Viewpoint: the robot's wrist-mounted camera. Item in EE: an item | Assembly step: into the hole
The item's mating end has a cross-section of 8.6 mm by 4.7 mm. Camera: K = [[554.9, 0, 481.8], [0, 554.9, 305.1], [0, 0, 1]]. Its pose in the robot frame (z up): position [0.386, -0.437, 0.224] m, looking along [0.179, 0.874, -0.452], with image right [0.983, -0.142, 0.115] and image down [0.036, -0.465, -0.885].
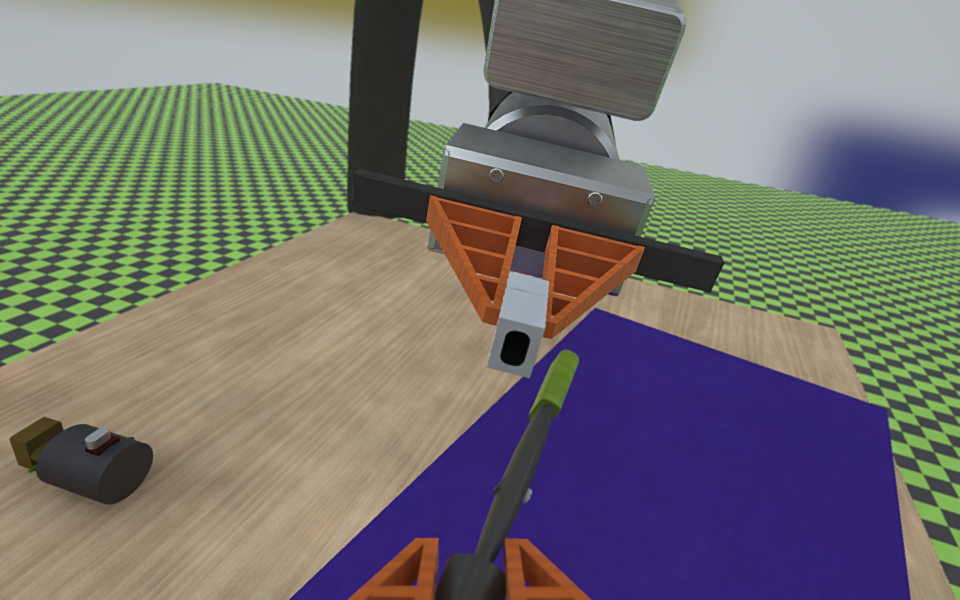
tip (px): (564, 363)
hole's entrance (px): (515, 348)
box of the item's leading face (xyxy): [551, 349, 578, 375]
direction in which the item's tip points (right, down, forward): [0.37, -0.56, 0.74]
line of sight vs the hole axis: 34 degrees
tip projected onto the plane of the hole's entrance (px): (564, 360)
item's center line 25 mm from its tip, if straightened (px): (562, 439)
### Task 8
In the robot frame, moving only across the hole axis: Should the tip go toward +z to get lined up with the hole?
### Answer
yes
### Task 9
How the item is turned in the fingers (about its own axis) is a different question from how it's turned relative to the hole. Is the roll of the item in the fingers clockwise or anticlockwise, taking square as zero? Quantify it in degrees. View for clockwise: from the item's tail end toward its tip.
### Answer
21 degrees clockwise
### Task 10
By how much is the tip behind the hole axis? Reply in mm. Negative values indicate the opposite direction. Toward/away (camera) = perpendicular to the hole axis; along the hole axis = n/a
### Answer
+1.8
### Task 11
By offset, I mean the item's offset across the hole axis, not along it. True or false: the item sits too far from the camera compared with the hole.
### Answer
True
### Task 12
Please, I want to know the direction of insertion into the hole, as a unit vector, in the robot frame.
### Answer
[0.28, 0.96, 0.06]
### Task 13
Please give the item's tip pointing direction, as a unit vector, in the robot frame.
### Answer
[0.48, 0.86, 0.20]
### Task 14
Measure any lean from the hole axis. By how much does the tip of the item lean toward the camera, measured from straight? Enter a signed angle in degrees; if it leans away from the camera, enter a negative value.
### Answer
7°
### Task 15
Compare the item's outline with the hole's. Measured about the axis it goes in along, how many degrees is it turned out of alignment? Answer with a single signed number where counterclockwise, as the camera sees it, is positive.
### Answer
-12 degrees
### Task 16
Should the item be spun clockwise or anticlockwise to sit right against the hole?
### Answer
anticlockwise
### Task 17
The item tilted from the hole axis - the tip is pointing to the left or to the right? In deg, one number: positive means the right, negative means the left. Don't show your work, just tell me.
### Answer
+13
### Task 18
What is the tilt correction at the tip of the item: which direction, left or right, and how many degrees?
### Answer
Left, 13°
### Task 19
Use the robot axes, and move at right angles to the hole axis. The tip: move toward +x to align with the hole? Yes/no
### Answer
no
